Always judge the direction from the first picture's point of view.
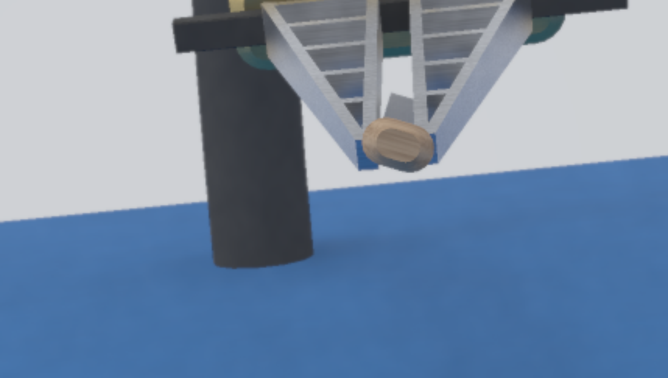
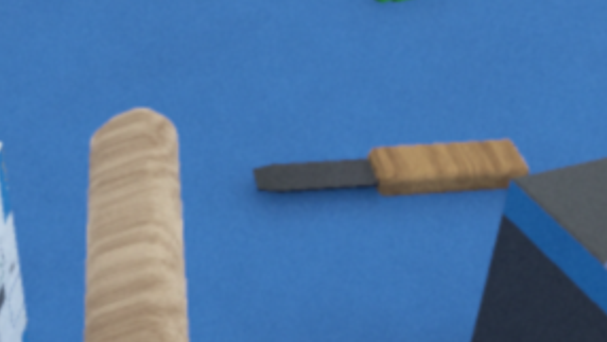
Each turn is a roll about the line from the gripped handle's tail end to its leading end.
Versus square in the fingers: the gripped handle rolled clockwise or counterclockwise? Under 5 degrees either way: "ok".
clockwise
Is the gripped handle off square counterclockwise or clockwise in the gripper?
clockwise
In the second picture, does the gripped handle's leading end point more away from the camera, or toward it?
away
